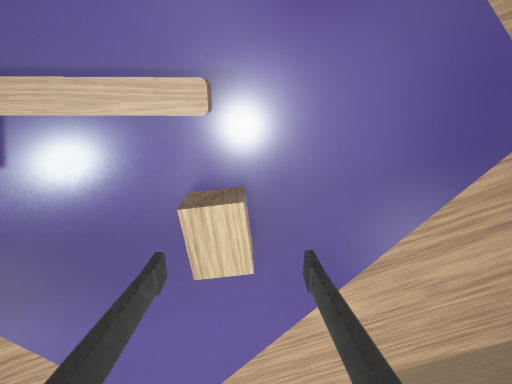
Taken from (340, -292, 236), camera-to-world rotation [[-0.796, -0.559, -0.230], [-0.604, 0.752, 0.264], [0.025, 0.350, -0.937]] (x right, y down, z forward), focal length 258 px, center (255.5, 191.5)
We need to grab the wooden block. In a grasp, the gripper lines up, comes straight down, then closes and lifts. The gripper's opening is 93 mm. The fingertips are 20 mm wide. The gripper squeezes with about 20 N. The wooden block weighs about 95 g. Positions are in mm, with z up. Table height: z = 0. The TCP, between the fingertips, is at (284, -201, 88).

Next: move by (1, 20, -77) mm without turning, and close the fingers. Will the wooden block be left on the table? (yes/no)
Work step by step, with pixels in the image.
Open fingertips: (179, 229) and (274, 228)
Their height above the table: 11 mm
Way in: clear.
The fingers overlap it by 29 mm from their tips.
Width at the pads: 56 mm
Once gripped, the pads press on it about 5° from head-on.
Weight: about 95 g
Center of mass: (219, 232), 1 mm horizontally from the middle of where it's gripped
The pads can hold that.
Answer: no

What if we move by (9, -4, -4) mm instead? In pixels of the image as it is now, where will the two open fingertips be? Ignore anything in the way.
(159, 250) and (295, 248)

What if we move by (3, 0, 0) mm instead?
(162, 262) and (300, 260)

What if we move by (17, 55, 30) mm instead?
(81, 342) and (234, 339)

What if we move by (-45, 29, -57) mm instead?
(210, 271) and (307, 270)

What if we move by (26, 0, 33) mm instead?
(104, 277) and (279, 275)

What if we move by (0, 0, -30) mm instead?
(177, 240) and (295, 239)

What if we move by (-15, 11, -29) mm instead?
(187, 260) and (301, 258)

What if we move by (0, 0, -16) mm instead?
(172, 250) and (299, 249)
